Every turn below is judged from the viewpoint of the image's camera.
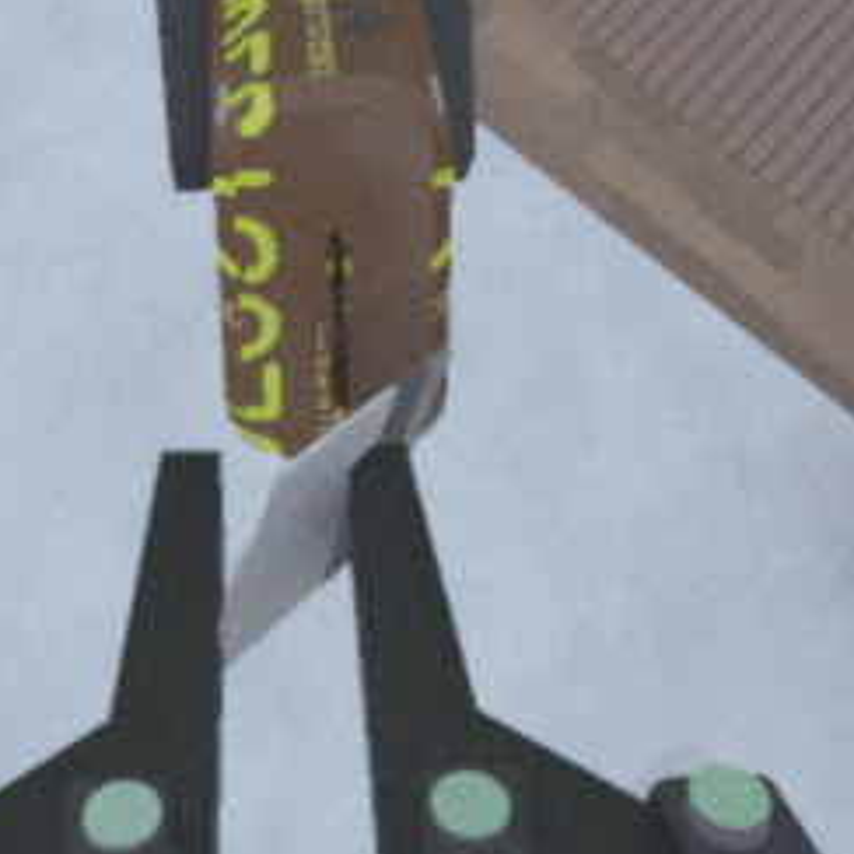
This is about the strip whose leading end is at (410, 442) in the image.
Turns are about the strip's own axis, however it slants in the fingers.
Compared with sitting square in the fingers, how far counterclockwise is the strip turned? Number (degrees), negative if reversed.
-23.4
